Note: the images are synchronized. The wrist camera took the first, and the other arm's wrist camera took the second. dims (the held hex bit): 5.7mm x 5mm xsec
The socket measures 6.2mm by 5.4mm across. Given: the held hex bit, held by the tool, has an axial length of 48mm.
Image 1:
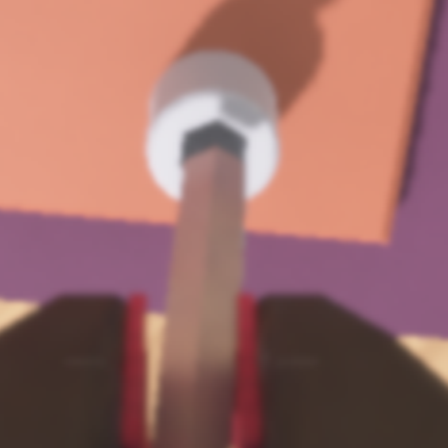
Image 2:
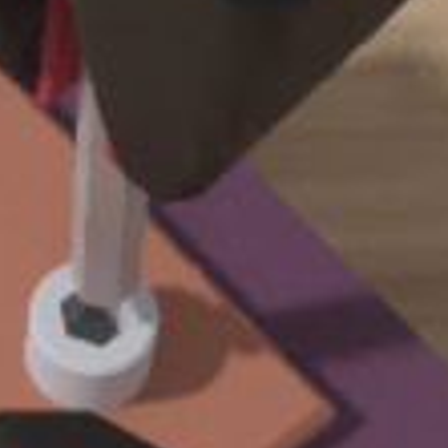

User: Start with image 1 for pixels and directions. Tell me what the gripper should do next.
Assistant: Tilt the held hex bit's tail end 3 degrees right, pivoting on its tip. Turn it 6 degrees clockwise, as seen from its tail end. Move the held hex bit 0.6 mm to the far side. Then guide it straight in.
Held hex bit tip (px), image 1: [215, 177]
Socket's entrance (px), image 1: [213, 152]
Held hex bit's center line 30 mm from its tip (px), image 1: [196, 397]
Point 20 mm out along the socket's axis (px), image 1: [216, 282]
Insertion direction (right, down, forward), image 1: [0.00, -0.52, 0.85]
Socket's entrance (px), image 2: [94, 314]
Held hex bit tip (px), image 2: [105, 282]
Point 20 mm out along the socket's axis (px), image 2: [112, 201]
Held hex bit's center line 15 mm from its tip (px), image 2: [111, 189]
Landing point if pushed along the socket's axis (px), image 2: [100, 310]
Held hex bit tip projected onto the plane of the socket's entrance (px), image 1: [214, 146]
